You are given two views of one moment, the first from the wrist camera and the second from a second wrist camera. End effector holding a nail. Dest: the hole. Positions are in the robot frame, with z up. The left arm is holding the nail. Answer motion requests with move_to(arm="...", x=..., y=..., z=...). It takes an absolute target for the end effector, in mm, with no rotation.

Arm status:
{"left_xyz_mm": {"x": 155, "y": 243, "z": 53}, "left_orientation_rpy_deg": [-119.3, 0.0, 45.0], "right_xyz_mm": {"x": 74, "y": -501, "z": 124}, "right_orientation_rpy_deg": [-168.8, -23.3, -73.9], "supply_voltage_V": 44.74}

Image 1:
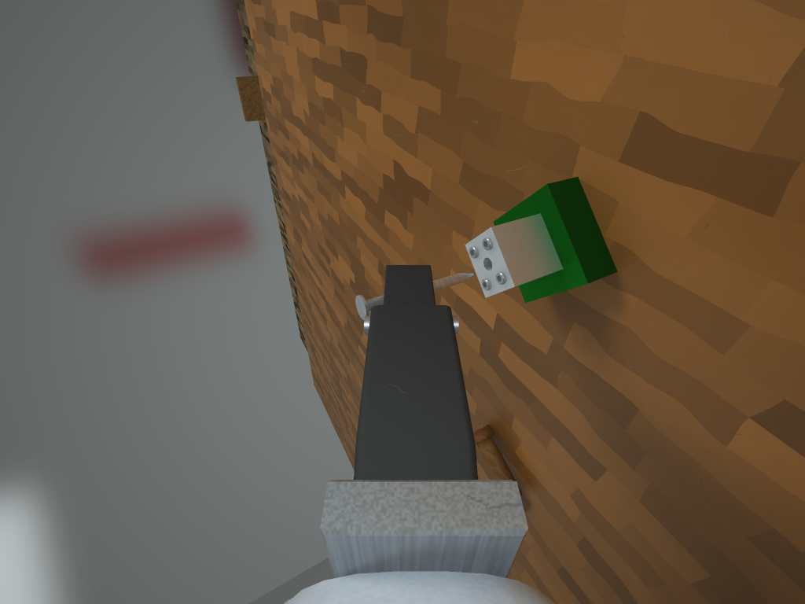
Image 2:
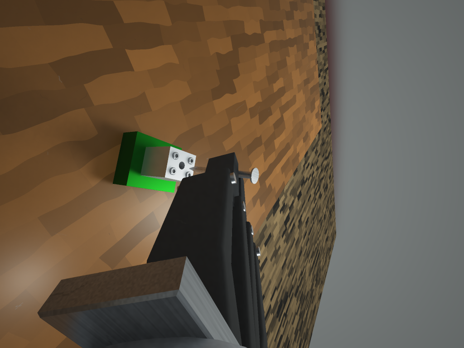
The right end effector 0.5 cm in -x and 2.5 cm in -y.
move_to(arm="right", x=69, y=-526, z=124)
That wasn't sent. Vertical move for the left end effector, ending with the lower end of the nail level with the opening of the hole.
move_to(arm="left", x=155, y=243, z=42)
